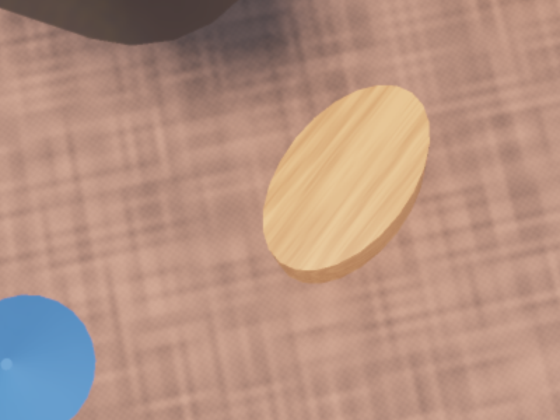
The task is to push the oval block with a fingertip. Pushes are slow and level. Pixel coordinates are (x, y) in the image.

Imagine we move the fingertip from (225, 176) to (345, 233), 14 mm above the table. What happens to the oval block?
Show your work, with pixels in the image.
In the image, it goes mostly right.
The center of mass is at (348, 187).
The push's line passes below the center of mass.
Pushing right, below the center of mass, turns it counterclockwise.
Answer: It slides, and turns counterclockwise by about 35° (seen from above).
